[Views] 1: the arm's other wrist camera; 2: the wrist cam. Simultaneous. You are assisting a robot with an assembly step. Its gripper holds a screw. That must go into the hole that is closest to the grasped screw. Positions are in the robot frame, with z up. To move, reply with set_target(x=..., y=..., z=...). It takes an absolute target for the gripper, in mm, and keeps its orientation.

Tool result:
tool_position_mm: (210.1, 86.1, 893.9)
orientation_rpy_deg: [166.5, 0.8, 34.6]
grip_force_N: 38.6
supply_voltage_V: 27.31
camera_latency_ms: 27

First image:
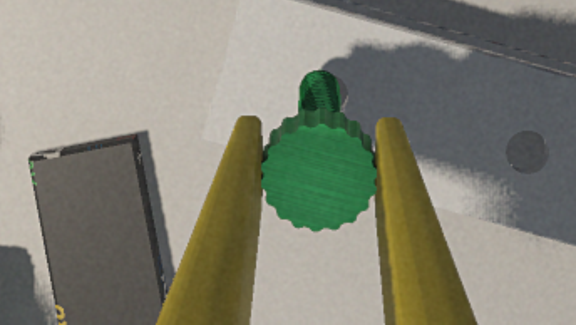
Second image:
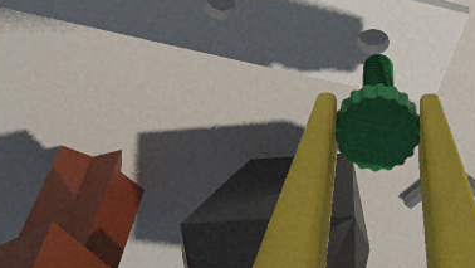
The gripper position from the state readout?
(210.1, 86.1, 893.9)
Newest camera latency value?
27 ms
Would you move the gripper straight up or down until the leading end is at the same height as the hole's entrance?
set_target(x=210.1, y=86.1, z=888.7)
